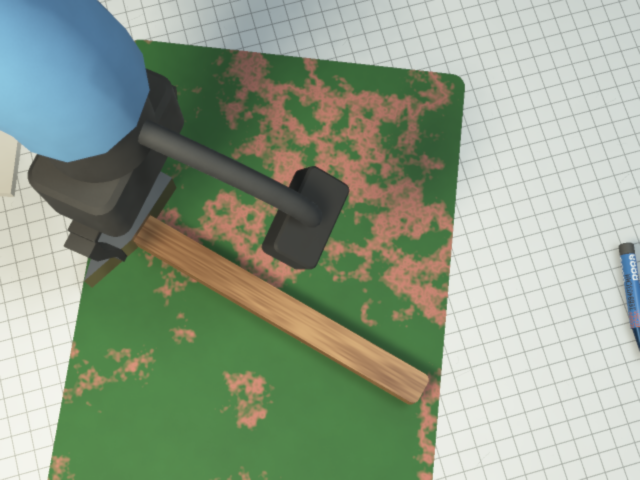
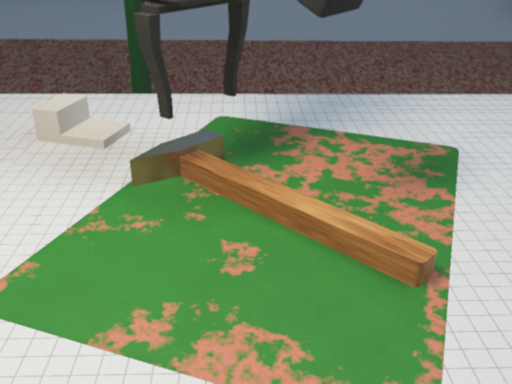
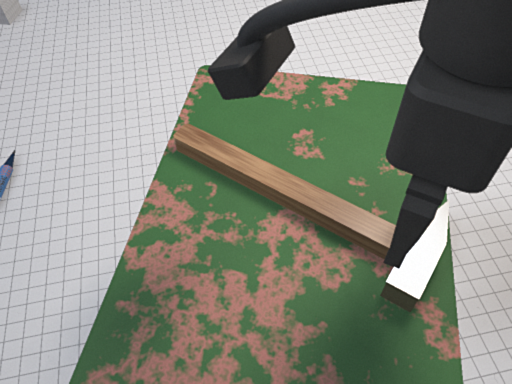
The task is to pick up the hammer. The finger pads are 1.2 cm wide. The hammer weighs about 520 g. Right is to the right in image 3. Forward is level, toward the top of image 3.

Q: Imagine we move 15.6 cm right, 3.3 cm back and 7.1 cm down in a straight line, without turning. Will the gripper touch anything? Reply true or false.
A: true
